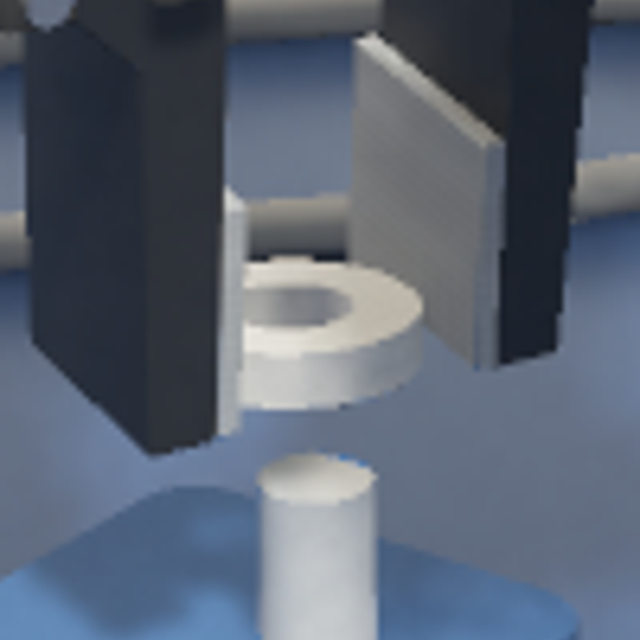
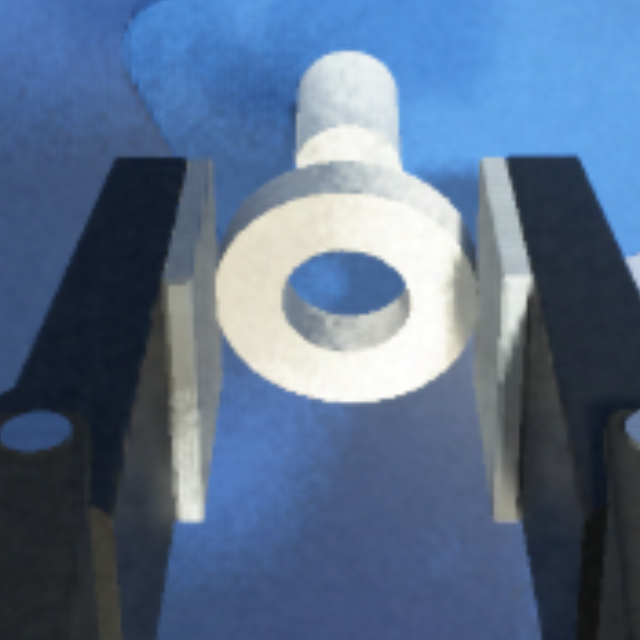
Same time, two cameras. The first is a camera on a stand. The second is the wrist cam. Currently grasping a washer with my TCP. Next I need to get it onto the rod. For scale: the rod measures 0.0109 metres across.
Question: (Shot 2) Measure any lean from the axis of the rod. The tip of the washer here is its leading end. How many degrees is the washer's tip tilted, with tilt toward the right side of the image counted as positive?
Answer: 2°
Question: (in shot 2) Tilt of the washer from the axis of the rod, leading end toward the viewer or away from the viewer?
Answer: toward
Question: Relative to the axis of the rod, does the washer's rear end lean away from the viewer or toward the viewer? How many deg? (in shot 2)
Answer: 3 degrees away
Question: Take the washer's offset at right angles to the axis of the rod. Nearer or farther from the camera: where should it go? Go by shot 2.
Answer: nearer
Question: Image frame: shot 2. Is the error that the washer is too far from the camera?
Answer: Yes
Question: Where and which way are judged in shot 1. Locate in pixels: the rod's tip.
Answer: (315, 477)
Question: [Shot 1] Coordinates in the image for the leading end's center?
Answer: (288, 363)
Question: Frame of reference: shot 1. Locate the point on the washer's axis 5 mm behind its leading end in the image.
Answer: (287, 312)
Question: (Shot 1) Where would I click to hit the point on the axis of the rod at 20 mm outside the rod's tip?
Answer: (311, 281)
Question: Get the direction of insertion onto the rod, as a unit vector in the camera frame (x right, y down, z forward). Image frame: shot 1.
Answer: [0.02, 0.94, 0.34]
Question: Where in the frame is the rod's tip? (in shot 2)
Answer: (347, 173)
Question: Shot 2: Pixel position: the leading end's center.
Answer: (348, 266)
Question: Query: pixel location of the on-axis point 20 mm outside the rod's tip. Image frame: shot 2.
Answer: (348, 285)
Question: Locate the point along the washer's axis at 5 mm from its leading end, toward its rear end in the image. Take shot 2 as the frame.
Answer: (346, 298)
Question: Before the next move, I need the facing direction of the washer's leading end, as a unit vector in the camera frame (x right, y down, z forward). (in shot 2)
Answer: [0.05, -0.55, 0.83]
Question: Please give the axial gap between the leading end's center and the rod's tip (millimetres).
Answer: 9.9
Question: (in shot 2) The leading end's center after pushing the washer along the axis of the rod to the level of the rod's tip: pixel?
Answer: (348, 212)
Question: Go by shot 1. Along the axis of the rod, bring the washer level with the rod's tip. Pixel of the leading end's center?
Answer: (290, 459)
